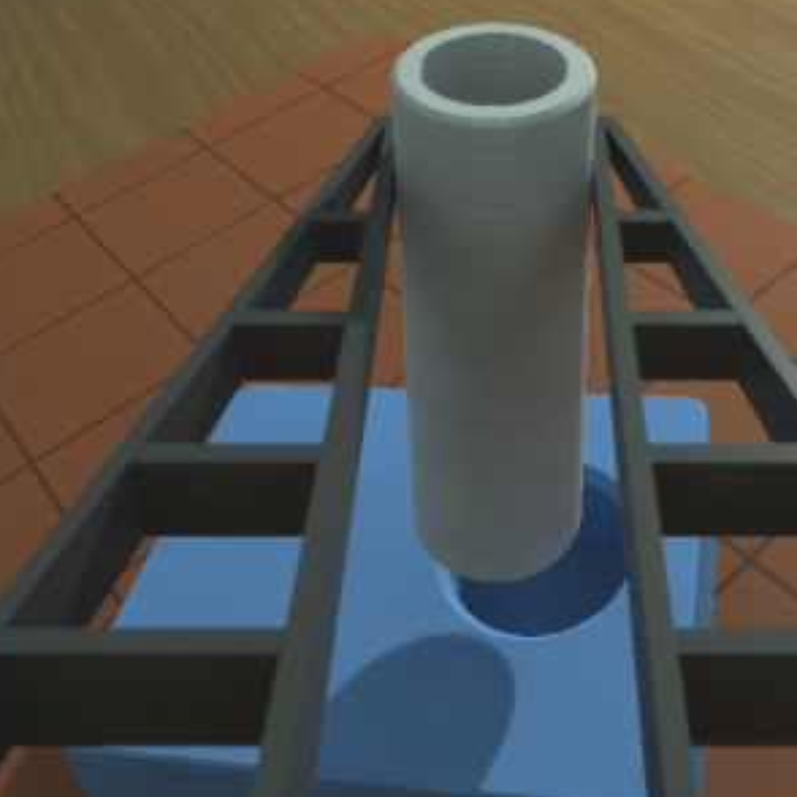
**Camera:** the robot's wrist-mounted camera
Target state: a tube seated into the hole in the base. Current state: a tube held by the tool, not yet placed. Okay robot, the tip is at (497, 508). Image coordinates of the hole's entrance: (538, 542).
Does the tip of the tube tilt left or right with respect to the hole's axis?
Left
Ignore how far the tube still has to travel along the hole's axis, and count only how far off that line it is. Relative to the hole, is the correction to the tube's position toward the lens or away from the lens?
Away from the lens
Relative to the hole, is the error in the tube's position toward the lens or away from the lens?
Toward the lens
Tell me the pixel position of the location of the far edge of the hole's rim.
(521, 471)
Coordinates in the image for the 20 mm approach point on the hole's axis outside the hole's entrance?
(519, 458)
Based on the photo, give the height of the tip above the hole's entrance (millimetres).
15
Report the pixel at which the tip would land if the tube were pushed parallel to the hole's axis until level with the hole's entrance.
(512, 572)
